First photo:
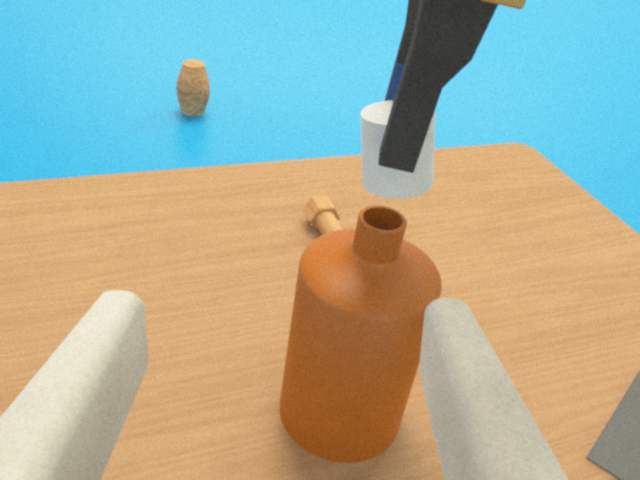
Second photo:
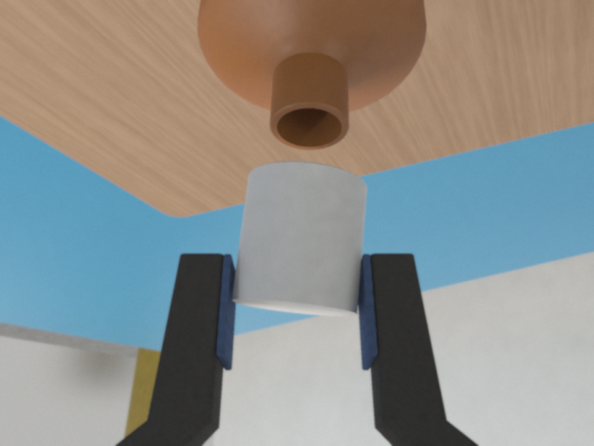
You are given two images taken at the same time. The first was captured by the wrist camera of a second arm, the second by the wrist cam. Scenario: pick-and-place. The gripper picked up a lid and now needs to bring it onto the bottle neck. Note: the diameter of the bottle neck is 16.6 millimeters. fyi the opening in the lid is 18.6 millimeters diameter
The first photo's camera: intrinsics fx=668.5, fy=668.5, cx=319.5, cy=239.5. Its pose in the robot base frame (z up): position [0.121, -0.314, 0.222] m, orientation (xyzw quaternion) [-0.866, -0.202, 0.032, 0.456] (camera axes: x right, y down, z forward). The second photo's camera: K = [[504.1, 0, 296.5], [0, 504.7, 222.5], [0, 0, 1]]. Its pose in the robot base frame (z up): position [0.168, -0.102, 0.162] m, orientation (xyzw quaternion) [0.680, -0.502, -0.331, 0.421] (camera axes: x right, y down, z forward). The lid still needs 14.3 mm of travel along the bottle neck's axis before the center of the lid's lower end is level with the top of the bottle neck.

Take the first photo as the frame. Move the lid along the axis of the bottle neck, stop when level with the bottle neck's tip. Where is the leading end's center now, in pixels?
[389, 219]
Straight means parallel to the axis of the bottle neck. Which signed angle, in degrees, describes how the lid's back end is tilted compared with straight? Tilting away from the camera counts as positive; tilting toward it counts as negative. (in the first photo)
+3.7°
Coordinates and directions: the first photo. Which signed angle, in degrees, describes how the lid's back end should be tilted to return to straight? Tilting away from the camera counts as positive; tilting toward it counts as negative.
-3.7°
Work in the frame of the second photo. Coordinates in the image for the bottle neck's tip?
[309, 128]
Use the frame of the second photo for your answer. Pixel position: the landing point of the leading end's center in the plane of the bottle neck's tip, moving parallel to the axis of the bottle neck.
[308, 122]
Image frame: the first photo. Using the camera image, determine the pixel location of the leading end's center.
[397, 183]
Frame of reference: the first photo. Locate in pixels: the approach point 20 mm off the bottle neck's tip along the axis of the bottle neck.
[394, 167]
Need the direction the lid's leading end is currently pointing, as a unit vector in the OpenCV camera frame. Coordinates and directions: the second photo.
[0.11, -0.96, 0.24]
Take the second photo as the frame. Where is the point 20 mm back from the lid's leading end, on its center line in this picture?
[296, 285]
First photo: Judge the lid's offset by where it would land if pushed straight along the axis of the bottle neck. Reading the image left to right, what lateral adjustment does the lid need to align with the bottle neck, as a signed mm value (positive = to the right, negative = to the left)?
-2.2 mm
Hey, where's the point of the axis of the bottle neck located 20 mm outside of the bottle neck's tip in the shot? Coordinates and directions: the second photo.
[307, 214]
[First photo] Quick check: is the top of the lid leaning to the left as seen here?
Yes.
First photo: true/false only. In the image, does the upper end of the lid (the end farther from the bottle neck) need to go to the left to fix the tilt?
false
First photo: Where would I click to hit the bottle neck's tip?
[382, 218]
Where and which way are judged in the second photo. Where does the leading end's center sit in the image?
[307, 182]
